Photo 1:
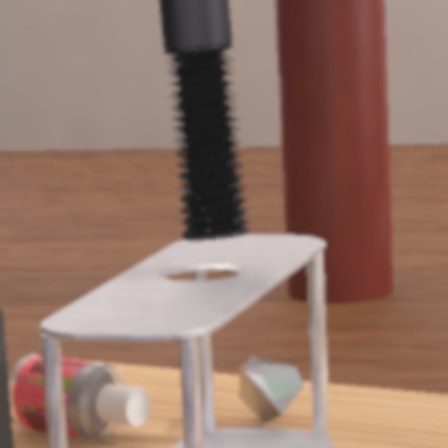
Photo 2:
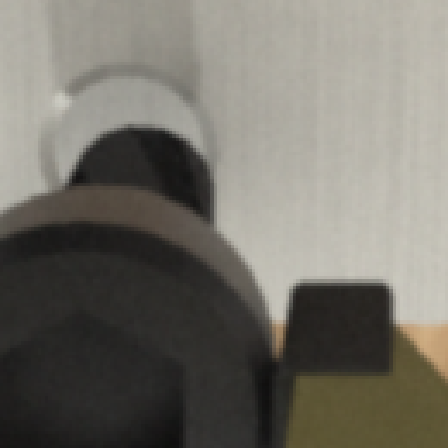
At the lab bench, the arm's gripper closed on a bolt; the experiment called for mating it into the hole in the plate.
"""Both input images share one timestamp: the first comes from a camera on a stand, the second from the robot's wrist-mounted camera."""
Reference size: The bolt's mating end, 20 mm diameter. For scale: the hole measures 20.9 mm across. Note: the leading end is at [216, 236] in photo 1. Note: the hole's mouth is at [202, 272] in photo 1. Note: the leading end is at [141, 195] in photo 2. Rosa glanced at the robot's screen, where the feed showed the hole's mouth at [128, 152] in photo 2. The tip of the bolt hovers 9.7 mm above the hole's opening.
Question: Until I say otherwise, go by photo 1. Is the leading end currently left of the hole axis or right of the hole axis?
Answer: Right
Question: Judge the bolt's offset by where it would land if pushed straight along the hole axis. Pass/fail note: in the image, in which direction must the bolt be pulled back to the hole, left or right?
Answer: Left
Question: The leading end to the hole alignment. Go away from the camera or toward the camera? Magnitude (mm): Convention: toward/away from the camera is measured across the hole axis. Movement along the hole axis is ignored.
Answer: 1 mm toward
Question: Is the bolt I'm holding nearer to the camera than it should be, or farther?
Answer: It's farther than it should be.
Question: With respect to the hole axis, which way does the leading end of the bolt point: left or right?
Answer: Right
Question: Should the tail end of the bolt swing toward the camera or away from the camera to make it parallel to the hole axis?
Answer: Toward
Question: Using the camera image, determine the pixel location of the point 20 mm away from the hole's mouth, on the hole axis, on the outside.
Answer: [198, 202]
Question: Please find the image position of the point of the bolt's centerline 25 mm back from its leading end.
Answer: [207, 147]
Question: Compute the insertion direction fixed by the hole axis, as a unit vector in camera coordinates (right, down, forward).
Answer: [0.06, 0.95, 0.30]
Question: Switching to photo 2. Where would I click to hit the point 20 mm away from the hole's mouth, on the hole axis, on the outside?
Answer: [111, 184]
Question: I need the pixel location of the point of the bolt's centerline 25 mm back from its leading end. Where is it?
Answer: [133, 229]
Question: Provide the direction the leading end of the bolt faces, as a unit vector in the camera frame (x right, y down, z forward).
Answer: [-0.08, -0.20, 0.98]
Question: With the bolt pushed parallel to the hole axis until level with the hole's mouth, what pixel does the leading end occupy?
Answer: [148, 180]
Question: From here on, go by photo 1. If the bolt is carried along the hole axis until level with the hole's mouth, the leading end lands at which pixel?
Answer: [217, 270]
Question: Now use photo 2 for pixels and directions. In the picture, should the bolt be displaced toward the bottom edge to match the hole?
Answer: No
